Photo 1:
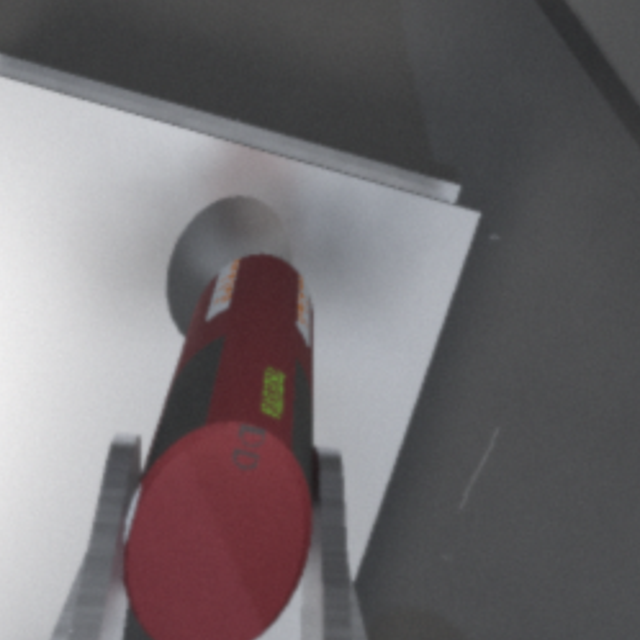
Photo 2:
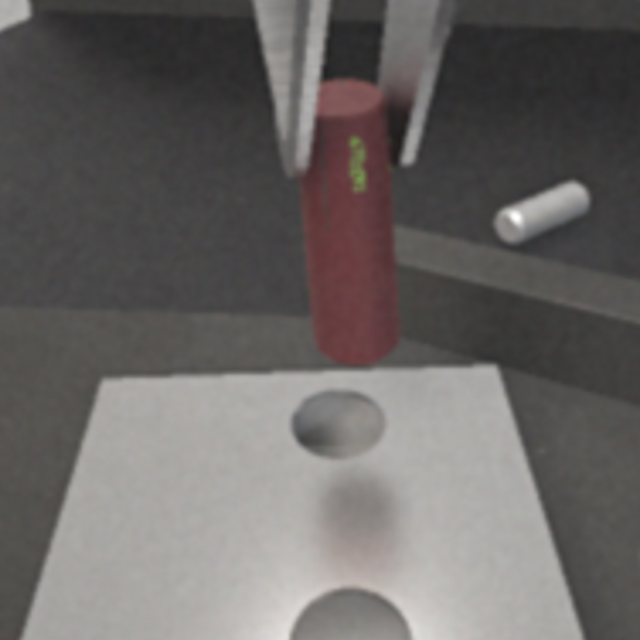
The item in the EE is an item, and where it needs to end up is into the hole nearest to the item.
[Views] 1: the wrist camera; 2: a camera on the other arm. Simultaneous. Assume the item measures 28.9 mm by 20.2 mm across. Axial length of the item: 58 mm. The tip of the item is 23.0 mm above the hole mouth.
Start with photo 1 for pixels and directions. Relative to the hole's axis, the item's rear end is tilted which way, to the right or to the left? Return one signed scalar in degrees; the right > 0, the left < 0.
-3
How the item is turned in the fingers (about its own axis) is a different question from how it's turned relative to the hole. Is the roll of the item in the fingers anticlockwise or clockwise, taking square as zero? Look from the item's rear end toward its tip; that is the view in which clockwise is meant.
clockwise
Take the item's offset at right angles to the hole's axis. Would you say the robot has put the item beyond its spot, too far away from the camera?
Yes
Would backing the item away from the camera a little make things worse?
Yes
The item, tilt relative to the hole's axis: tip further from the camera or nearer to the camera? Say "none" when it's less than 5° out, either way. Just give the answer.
none
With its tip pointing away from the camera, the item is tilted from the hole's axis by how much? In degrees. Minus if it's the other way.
1
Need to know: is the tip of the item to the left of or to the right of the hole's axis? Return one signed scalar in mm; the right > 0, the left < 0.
4.7
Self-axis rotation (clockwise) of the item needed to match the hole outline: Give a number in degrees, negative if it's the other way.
1
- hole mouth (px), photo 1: [228, 275]
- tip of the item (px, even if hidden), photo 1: [250, 334]
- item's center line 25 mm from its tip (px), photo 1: [238, 404]
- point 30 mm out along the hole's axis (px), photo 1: [221, 342]
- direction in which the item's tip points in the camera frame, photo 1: [0.02, -0.17, 0.99]
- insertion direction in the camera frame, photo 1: [-0.03, -0.18, 0.98]
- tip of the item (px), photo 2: [356, 337]
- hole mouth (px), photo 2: [338, 422]
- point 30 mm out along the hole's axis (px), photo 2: [335, 310]
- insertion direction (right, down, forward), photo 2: [0.02, 0.92, 0.39]
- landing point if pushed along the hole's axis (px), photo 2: [358, 422]
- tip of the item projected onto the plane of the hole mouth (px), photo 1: [252, 283]
